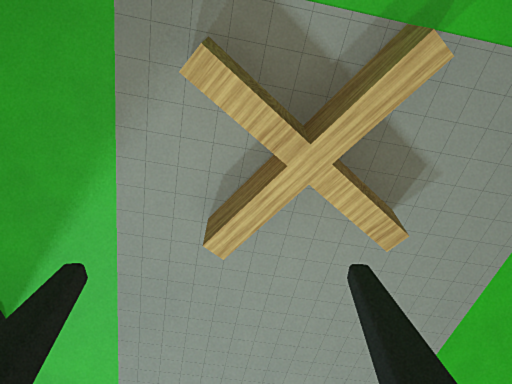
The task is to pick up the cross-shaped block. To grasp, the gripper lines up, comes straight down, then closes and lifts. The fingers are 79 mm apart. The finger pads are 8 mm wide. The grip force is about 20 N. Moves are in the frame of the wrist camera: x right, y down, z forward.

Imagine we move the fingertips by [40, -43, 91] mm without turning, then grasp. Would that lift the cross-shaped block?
Yes

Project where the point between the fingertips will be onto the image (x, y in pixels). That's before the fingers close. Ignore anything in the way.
[306, 159]

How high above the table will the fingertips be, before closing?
18 mm
